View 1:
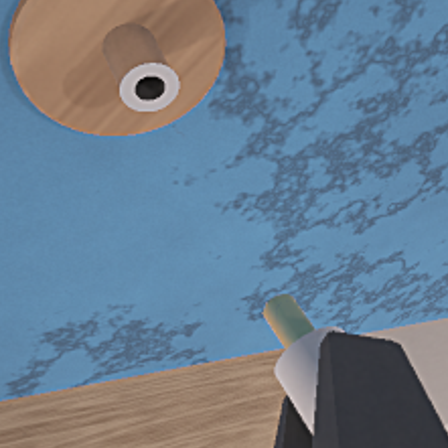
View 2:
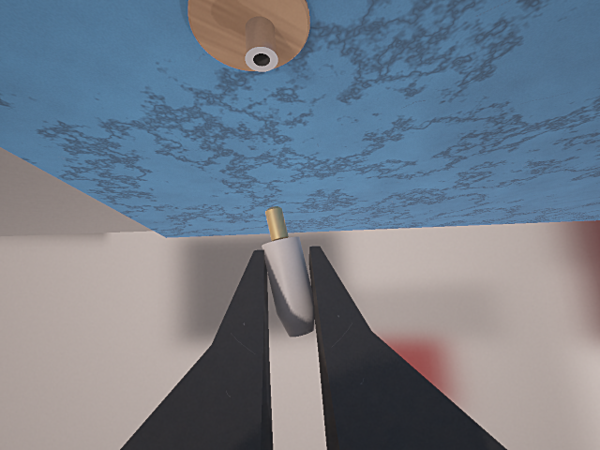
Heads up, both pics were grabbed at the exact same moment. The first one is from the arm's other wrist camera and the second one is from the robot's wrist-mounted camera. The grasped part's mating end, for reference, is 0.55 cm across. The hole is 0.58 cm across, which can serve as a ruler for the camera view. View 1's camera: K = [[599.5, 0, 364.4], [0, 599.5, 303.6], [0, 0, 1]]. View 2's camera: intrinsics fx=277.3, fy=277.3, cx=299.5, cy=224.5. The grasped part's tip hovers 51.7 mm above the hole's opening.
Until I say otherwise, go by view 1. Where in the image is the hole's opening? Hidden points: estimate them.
(150,88)

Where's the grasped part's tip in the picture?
(276,303)

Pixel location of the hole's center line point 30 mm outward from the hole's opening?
(208,206)

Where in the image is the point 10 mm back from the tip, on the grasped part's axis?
(307,349)

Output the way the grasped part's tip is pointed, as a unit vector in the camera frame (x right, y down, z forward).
[-0.54, -0.70, 0.47]

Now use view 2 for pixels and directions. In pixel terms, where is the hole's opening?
(261,59)

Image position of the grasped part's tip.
(273,208)

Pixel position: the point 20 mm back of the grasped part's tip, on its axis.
(287,269)

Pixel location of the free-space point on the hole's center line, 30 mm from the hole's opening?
(266,141)

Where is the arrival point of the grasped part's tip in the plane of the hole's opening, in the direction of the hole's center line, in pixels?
(264,65)

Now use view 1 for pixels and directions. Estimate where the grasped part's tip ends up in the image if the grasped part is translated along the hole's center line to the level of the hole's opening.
(164,84)

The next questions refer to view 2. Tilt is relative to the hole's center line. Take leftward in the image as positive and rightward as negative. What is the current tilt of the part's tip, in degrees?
9°

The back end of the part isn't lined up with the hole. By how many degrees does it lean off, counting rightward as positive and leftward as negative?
+9°

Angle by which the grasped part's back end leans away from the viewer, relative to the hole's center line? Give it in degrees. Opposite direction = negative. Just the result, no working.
1

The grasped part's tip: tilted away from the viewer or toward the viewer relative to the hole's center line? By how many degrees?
1 degree toward

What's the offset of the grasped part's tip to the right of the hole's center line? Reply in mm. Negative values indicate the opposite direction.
1

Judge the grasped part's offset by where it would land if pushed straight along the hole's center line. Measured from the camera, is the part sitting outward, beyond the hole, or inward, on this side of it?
Outward

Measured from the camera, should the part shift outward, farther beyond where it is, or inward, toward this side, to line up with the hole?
Inward

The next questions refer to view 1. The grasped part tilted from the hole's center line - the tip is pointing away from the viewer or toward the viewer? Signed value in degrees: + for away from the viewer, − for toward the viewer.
8

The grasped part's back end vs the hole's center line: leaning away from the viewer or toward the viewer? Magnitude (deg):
8 degrees toward
